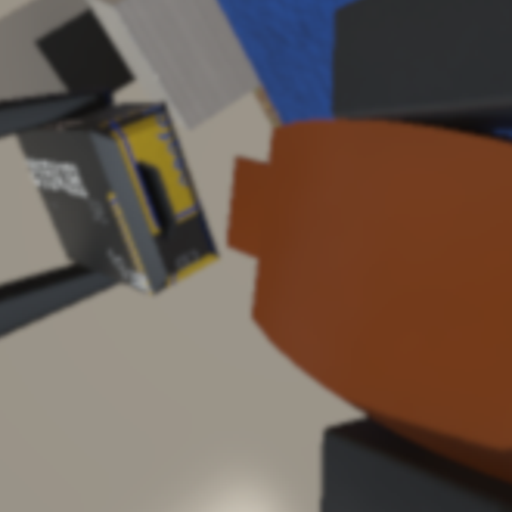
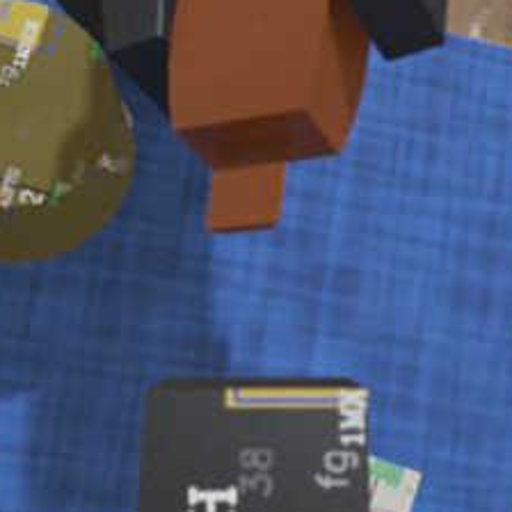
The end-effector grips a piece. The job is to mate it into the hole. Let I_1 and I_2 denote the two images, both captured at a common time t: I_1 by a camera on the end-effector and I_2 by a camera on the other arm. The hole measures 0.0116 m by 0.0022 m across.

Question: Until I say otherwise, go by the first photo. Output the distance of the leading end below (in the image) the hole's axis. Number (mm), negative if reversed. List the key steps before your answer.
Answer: Leading end at x=236, y=201, hole at x=159, y=198
Gap along the axis ≈ 21.7 mm
Pushed straight in, it lands at x=156, y=187
Its miss has a component of 10.6 px toward the top of the picture
Scale that way ≈ 6.91 px/mm
Offset = 10.6 / 6.91 = 1.5 mm
Final answer: -1.5

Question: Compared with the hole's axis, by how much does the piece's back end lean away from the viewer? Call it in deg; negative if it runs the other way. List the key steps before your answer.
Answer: Leading end at x=236, y=201
30 mm back along its center line: x=420, y=260
If it were straight, that would be at x=413, y=230
The difference has a component of 13.0 px away from the viewer
At about 7.68 px/mm, that's 13.0 / 7.68 = 1.7 mm
Its back end leans asin(1.7 / 30) = 3° that way, so its leading end points toward the viewer
Final answer: +3

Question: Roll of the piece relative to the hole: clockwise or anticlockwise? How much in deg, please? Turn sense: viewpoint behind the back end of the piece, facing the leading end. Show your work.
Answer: Across its leading end, its midline runs from x=231, y=243 to x=240, y=158
Matched to the hole, that would run from x=246, y=238 to x=225, y=161
So it's rolled about 24° clockwise
Final answer: 24° clockwise

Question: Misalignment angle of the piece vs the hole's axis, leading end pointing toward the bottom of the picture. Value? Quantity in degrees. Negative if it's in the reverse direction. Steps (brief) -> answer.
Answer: Leading end at x=236, y=201
30 mm back along its center line: x=420, y=260
If it were straight, that would be at x=413, y=230
The difference has a component of 28.6 px toward the bottom of the picture
At about 11.07 px/mm, that's 28.6 / 11.07 = 2.6 mm
Its back end leans asin(2.6 / 30) = 5° that way, so its leading end points toward the top of the picture
Final answer: -5
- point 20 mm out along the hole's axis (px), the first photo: x=231, y=212
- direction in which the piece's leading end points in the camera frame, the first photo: [-0.64, -0.17, 0.75]
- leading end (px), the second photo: x=244, y=228
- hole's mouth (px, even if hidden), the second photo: x=253, y=384
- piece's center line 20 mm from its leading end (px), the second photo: x=262, y=102
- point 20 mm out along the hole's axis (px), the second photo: x=256, y=239
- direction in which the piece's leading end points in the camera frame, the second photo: [-0.10, 0.90, -0.43]
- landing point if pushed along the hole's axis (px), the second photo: x=239, y=385

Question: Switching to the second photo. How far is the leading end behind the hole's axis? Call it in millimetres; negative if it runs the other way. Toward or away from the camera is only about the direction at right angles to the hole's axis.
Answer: +0.4

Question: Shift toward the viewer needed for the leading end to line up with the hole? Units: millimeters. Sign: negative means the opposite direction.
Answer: +0.4

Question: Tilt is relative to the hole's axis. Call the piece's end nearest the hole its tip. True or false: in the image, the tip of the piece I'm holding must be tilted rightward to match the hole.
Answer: True

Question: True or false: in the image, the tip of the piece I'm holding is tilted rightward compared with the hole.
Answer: False
